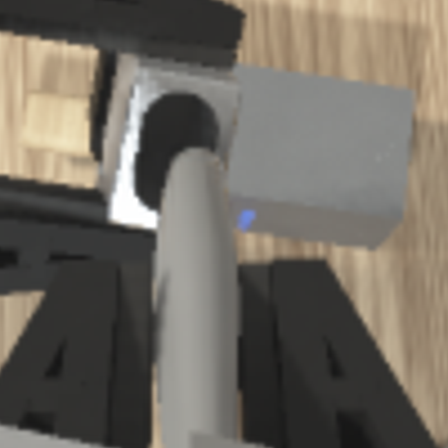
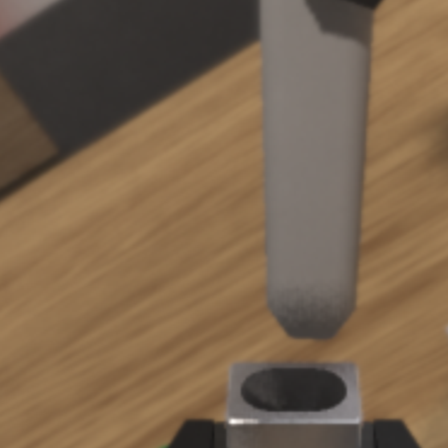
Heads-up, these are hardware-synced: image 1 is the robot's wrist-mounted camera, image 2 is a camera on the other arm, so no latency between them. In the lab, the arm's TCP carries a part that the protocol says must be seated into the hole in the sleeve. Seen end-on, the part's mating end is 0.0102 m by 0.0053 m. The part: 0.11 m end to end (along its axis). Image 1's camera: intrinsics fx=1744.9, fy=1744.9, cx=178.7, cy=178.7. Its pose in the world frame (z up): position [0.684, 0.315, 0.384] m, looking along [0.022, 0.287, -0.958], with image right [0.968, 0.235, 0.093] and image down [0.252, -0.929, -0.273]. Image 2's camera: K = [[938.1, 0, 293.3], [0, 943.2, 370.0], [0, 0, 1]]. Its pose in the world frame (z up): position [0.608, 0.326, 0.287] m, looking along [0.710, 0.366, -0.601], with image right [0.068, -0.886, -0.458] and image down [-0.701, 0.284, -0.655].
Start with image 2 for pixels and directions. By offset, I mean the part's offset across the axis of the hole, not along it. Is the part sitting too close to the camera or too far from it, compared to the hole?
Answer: Too far
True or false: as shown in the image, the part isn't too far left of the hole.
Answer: True
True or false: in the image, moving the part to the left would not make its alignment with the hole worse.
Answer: True
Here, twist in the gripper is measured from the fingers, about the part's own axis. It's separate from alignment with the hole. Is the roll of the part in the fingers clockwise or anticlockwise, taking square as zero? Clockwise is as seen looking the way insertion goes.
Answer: clockwise
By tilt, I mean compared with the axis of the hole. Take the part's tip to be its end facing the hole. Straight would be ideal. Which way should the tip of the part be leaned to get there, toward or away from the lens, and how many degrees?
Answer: Toward the lens, 3°
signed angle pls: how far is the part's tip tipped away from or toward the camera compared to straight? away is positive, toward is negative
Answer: +3°
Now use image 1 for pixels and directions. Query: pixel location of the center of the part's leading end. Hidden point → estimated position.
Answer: (190, 192)
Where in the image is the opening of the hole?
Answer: (174, 154)
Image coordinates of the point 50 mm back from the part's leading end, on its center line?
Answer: (196, 339)
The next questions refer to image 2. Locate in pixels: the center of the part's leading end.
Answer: (311, 330)
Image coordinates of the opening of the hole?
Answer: (293, 389)
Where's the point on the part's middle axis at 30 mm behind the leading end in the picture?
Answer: (315, 87)
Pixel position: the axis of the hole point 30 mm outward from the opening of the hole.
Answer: (293, 160)
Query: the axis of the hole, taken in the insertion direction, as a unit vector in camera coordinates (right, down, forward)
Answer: [0.00, 0.77, 0.64]
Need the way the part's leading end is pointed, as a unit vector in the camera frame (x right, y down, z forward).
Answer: [0.00, 0.73, 0.68]
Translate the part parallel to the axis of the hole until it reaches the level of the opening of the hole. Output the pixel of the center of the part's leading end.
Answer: (310, 381)
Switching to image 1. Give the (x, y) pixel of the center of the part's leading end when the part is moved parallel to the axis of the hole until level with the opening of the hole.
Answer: (185, 176)
